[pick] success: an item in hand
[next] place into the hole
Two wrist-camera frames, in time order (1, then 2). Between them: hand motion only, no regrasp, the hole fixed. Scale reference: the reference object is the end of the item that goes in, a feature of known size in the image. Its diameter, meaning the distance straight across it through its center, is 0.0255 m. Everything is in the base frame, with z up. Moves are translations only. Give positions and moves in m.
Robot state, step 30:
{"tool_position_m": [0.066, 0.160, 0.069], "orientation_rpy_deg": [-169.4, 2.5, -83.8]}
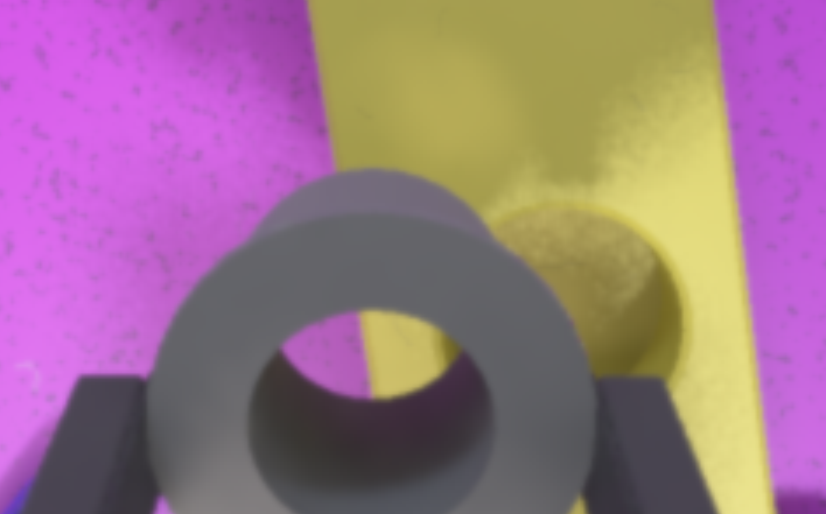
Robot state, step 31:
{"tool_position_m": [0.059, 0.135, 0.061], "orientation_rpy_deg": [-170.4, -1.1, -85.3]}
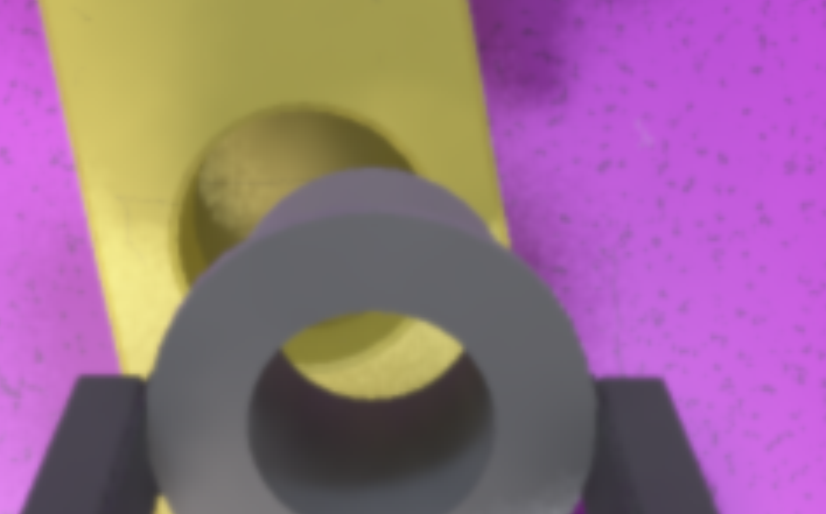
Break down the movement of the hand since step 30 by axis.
[-0.007, -0.025, -0.008]

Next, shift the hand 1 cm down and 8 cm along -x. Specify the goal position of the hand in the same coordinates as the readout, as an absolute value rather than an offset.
[-0.021, 0.135, 0.051]
